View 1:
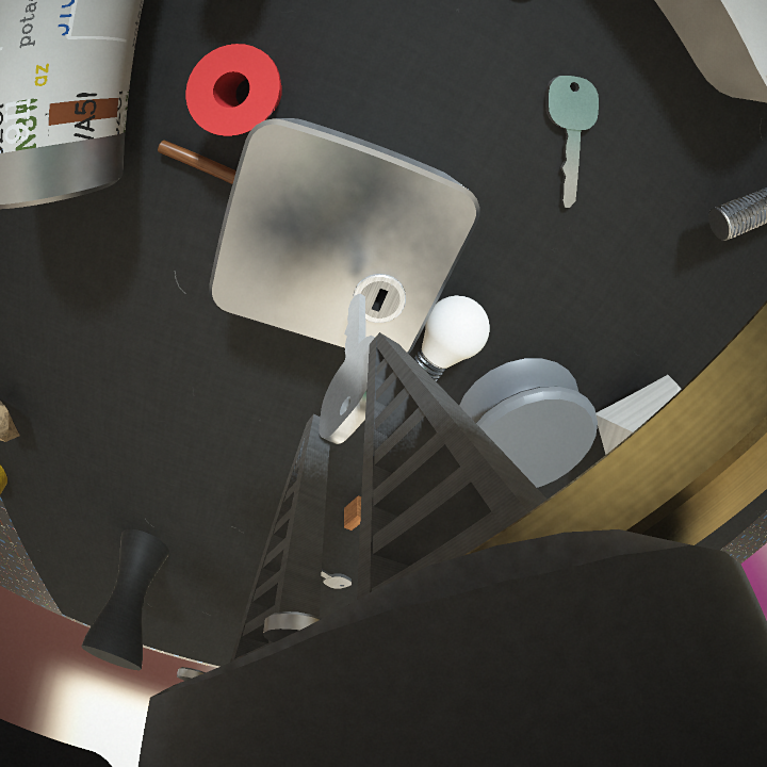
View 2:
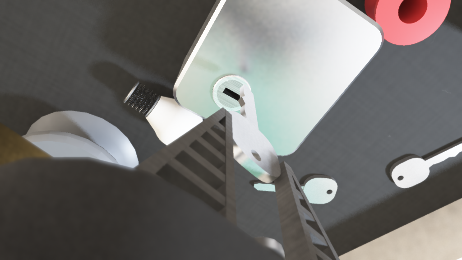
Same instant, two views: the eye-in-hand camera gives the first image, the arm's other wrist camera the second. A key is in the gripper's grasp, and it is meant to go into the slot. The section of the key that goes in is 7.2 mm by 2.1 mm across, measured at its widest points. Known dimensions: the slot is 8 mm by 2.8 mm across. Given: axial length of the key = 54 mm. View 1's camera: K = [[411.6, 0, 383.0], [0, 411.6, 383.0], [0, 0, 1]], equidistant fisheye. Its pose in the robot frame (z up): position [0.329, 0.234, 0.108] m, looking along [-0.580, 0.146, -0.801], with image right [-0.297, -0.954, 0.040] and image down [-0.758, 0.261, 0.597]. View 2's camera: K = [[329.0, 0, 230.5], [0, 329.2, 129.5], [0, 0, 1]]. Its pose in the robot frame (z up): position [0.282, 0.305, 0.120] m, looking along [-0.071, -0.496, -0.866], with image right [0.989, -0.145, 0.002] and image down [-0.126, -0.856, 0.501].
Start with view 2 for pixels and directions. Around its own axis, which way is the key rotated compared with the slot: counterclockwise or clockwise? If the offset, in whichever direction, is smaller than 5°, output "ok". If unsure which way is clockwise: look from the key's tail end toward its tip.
Clockwise

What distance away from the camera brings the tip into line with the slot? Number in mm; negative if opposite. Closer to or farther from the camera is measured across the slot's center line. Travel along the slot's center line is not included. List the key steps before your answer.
View 2: tip at (244, 87), slot at (231, 94)
View 1: tip at (355, 299), slot at (379, 300)
Let g be the gap along the axis, d the offset away from view 2's camera, and s the offset to the right in view 2
s ≈ 5.6 mm
In view 2 it looks -2.7 mm out along the axis: 0.4 g + 0.91 d - 0.04 s = -2.7
In view 1 it looks -0.6 mm out along the axis: 0.43 g - 0.14 d - 0.89 s = -0.6
Solving: g = 8.1 mm, d = -6.3 mm
=> 6.3

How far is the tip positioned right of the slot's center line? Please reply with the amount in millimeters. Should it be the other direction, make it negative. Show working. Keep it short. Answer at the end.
Tip at (244, 87), slot at (231, 94)
Gap along the axis ≈ 8.3 mm
Pushed straight in, it lands at (244, 79)
Its miss has a component of 13.0 px right
Scale that way ≈ 2.32 px/mm
Offset = 13.0 / 2.32 = 5.6 mm
=> 5.6
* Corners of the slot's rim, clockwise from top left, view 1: (380, 288), (388, 291), (379, 311), (371, 309)
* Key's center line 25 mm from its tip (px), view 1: (354, 343)
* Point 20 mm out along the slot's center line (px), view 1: (382, 330)
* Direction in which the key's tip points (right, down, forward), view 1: [-0.04, -0.60, 0.80]
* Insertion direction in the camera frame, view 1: [-0.04, -0.60, 0.80]
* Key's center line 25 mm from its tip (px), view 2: (247, 116)
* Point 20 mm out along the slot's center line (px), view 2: (232, 115)
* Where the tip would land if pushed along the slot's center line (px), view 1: (356, 288)
